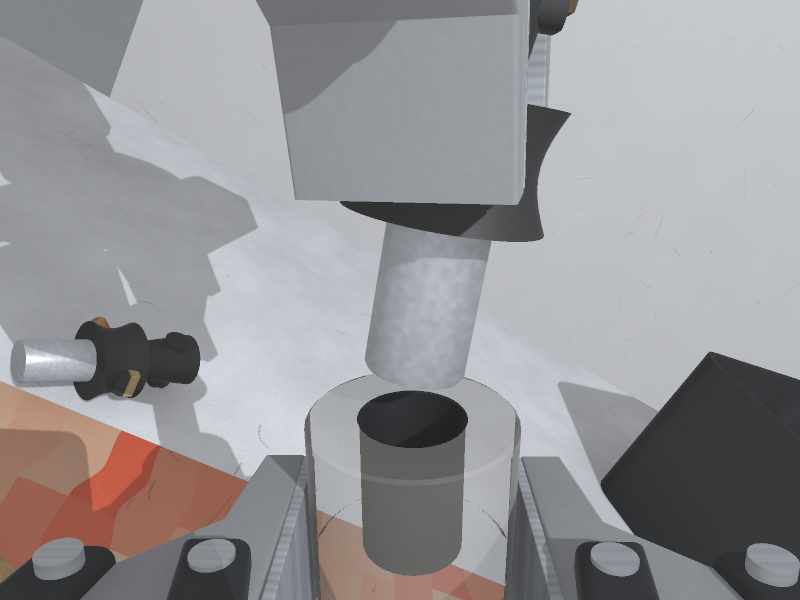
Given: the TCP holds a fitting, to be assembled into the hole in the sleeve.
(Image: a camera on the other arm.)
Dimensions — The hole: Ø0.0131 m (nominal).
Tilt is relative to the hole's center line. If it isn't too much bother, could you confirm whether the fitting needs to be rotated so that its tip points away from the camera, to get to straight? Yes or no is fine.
Yes
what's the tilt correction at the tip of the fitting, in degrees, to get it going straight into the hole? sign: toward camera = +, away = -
-5.3°
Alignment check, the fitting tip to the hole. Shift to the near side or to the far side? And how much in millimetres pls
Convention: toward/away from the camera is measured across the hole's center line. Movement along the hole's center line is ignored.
0 mm
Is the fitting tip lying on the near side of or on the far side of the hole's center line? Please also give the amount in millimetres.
0 mm
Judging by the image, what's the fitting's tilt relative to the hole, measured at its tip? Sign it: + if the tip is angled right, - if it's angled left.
-9.5°
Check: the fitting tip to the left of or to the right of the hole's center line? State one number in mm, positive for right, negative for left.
0
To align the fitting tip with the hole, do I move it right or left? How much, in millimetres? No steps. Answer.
0 mm
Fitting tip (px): (413, 369)
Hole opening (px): (412, 417)
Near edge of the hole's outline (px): (412, 446)
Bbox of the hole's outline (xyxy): [359, 391, 465, 446]
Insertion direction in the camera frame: [0.01, 0.93, 0.36]
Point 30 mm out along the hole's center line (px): (412, 172)
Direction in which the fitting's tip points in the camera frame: [-0.16, 0.95, 0.27]
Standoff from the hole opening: 7 mm
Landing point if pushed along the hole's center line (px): (413, 417)
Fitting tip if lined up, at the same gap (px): (412, 369)
